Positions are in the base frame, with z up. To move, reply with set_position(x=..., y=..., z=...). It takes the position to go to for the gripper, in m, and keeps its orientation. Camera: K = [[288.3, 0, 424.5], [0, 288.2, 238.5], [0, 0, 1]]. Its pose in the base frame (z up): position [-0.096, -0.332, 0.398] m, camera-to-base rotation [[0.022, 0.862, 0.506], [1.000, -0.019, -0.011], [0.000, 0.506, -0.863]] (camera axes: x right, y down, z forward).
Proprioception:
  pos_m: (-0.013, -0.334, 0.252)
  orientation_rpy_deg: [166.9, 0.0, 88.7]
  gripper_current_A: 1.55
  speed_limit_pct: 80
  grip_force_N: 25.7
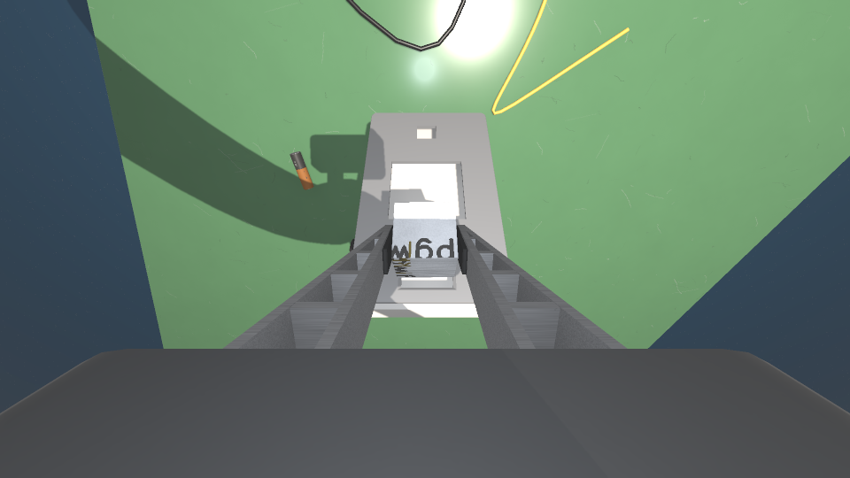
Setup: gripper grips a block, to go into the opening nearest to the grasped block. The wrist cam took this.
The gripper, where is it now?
(-0.013, -0.334, 0.252)
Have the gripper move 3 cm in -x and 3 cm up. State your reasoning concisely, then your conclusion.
Now at (-0.013, -0.334, 0.252)
Move by (-0.030, 0.000, 0.030)
x: -0.013 - 0.030 = -0.043
y: -0.334 + 0.000 = -0.334
z: 0.252 + 0.030 = 0.282
Answer: set_position(x=-0.043, y=-0.334, z=0.282)
